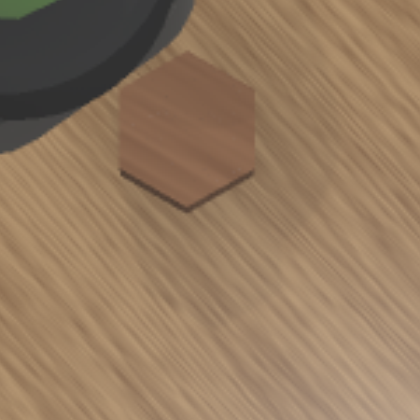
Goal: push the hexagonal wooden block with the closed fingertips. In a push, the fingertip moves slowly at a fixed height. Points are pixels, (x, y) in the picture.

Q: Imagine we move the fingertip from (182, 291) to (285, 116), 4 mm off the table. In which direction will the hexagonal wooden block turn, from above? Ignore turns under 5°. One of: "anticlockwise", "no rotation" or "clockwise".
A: anticlockwise
